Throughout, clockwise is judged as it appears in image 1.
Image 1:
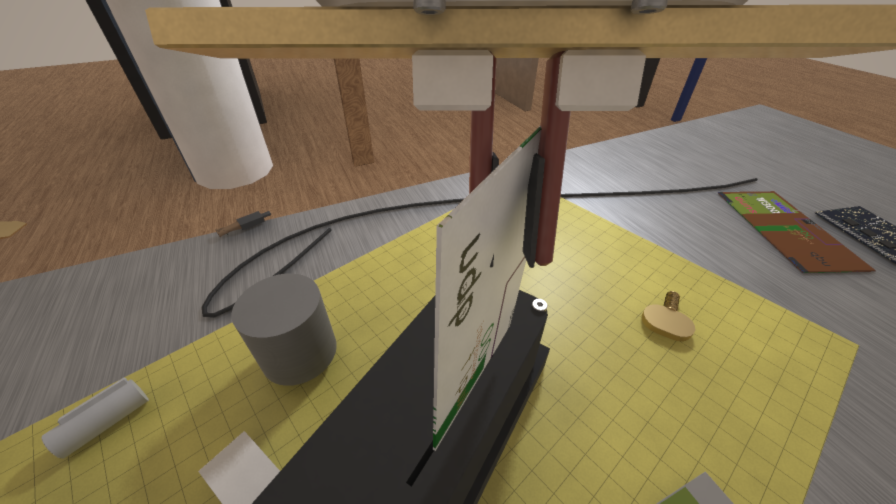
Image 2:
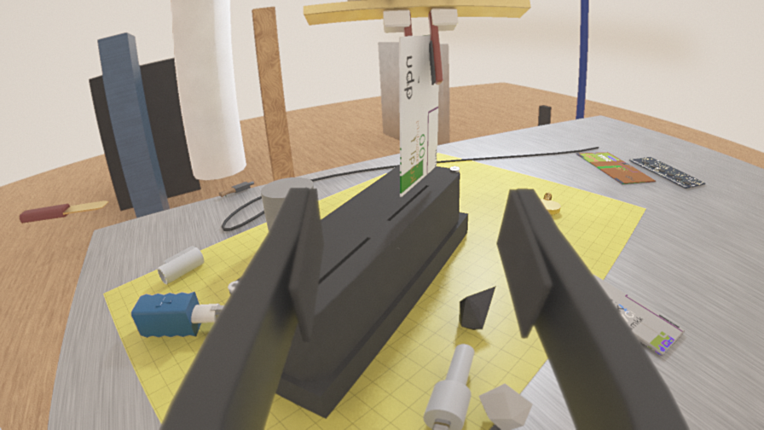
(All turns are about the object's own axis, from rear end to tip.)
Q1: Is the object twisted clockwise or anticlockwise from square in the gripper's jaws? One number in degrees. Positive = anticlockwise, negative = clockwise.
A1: -30
